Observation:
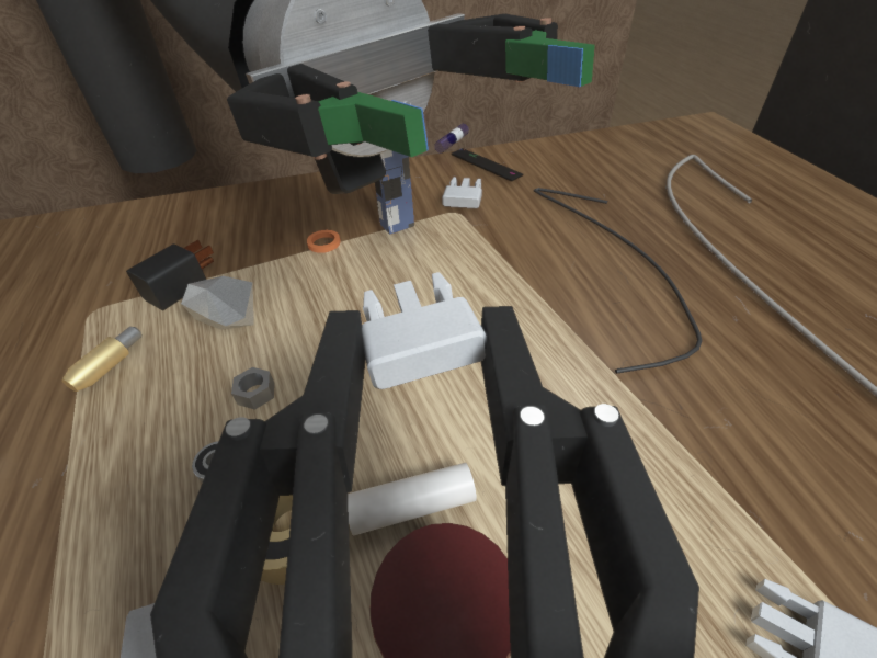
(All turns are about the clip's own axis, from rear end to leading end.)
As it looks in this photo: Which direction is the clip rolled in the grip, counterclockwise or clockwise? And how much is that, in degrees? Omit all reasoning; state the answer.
9 degrees counterclockwise
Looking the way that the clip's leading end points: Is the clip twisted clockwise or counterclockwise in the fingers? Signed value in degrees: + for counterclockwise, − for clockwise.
9
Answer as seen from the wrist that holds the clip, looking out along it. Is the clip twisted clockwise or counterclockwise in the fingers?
Counterclockwise
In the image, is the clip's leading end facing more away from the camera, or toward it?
Away
